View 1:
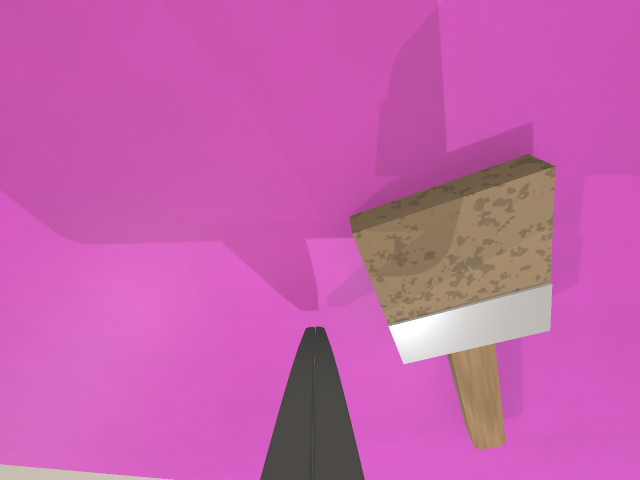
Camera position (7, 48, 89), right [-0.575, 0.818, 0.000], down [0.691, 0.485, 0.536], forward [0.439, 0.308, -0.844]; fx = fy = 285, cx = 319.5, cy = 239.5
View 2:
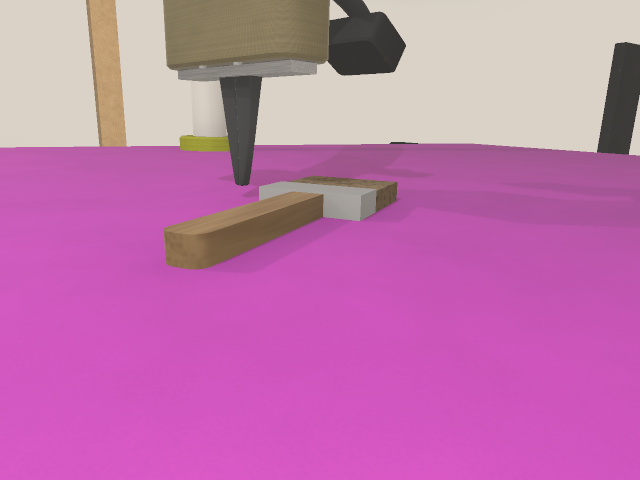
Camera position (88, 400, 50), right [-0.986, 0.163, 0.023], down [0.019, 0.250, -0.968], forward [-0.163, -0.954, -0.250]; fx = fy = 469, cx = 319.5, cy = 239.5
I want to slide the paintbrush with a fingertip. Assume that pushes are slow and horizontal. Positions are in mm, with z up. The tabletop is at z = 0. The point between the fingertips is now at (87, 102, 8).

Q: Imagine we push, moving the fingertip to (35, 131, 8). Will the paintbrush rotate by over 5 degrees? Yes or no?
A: Yes
